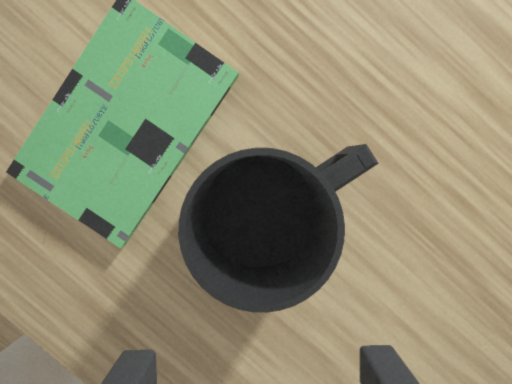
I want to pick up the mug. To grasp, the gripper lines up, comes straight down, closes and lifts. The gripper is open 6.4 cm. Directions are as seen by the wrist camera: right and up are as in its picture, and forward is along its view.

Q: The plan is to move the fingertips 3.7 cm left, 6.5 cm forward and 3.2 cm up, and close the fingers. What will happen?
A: The fingers miss it, and close on air.

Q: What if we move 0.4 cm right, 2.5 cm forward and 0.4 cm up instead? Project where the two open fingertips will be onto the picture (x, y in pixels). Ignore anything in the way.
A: (181, 329) and (352, 326)

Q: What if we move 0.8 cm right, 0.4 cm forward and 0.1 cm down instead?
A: (184, 366) and (380, 362)
